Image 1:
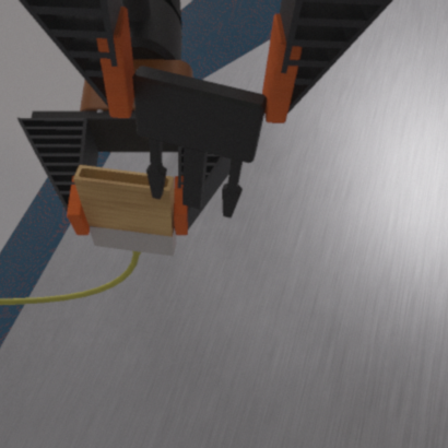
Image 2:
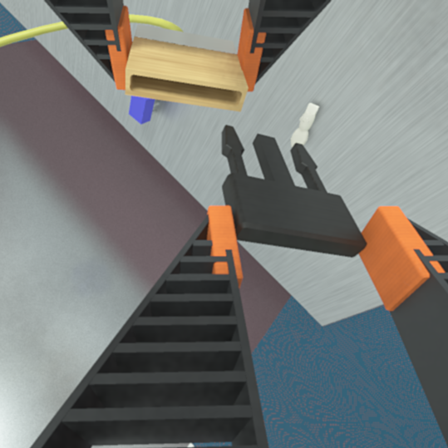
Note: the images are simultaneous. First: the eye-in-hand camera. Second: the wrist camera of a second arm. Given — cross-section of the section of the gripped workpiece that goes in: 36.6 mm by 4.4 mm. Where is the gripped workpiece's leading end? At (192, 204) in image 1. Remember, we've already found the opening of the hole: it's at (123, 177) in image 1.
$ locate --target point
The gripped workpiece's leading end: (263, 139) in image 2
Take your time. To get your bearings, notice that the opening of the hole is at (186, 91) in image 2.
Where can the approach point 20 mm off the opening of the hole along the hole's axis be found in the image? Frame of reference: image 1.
(116, 136)
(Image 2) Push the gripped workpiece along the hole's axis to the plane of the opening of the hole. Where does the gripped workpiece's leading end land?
(261, 135)
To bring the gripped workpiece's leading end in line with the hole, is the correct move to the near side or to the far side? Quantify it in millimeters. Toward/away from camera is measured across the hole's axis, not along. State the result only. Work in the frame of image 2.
Near side, 24.8 mm
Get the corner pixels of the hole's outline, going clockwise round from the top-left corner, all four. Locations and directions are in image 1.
(81, 167), (169, 178), (166, 187), (77, 176)
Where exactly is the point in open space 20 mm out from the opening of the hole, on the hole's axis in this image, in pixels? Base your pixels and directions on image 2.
(187, 122)
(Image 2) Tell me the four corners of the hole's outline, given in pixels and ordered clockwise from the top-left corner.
(130, 73), (242, 91), (238, 107), (129, 91)
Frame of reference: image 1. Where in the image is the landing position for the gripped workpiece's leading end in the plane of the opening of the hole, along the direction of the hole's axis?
(192, 208)
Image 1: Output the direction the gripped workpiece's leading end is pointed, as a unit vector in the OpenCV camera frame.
[-0.07, 0.52, 0.85]
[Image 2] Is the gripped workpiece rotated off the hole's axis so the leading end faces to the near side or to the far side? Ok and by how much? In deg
Near side, 1 deg
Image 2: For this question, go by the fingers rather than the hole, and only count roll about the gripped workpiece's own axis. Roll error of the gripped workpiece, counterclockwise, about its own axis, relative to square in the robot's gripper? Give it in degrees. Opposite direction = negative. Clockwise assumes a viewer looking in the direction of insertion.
-16
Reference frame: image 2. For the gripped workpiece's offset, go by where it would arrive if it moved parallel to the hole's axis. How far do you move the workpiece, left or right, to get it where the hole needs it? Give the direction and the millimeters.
23.0 mm left
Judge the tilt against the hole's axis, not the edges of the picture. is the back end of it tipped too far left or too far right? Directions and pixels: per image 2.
right
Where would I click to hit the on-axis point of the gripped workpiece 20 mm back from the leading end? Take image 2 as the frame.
(276, 173)
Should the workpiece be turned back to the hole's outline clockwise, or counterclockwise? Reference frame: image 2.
counterclockwise
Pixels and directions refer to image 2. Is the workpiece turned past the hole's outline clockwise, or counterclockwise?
clockwise
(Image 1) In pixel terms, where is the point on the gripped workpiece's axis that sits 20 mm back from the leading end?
(195, 164)
